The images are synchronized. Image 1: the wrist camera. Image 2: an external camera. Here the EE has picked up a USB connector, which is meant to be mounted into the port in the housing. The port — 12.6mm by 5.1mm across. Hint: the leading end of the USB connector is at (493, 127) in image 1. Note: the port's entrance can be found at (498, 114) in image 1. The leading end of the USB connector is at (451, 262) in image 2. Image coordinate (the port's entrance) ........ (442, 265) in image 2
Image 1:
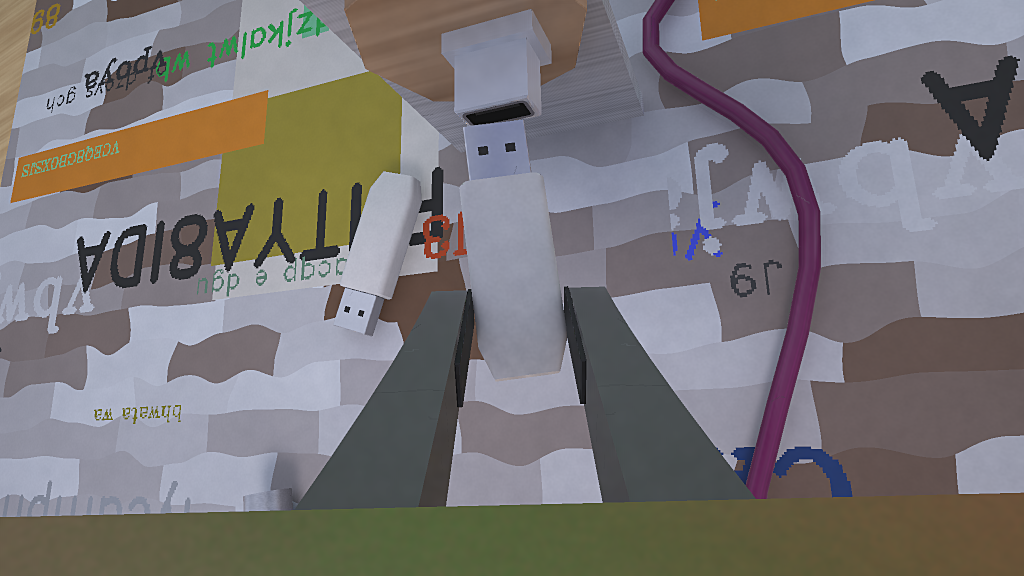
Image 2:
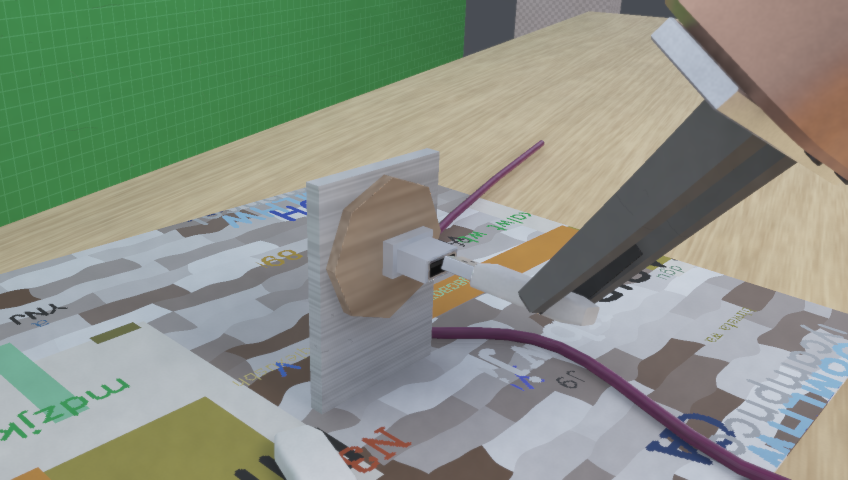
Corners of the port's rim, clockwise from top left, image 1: (464, 115), (523, 102), (531, 114), (475, 126)
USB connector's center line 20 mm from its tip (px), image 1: (506, 222)
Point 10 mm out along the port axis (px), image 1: (499, 159)
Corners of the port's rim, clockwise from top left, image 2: (429, 263), (454, 252), (454, 267), (429, 278)
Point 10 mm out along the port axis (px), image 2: (466, 274)
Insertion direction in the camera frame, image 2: [-0.75, -0.28, 0.60]
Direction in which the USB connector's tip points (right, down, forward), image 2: [-0.80, -0.30, 0.51]
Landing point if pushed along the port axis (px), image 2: (442, 258)
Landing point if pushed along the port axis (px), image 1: (493, 109)
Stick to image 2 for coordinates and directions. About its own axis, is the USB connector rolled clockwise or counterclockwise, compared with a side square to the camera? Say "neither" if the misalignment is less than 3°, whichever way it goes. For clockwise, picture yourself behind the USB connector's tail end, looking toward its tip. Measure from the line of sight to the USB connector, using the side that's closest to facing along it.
Counterclockwise
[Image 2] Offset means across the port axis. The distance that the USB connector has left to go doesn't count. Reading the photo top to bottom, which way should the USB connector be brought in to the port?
Toward the bottom
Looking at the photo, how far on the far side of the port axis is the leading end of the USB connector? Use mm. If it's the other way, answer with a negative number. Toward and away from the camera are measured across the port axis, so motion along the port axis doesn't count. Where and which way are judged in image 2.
-1.3
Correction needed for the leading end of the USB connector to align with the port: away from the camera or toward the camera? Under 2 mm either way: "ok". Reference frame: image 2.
ok
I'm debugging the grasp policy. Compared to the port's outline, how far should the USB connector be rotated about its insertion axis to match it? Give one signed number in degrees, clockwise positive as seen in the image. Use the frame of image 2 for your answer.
-20°
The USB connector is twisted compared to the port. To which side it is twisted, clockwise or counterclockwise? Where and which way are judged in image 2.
Clockwise
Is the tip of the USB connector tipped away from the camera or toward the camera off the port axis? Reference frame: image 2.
Toward
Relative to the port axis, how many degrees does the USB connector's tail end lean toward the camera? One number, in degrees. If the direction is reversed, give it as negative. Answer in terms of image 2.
-6
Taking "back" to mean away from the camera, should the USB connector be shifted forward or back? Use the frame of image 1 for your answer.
back
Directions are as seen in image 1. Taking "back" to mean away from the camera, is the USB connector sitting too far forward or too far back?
too far forward
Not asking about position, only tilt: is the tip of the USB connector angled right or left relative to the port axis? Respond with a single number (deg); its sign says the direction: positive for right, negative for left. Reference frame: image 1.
-6
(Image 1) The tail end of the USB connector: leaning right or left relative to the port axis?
Right
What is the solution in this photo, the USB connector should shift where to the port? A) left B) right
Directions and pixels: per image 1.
B
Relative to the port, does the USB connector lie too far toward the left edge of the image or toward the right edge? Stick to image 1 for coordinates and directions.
It lies too far toward the left edge.
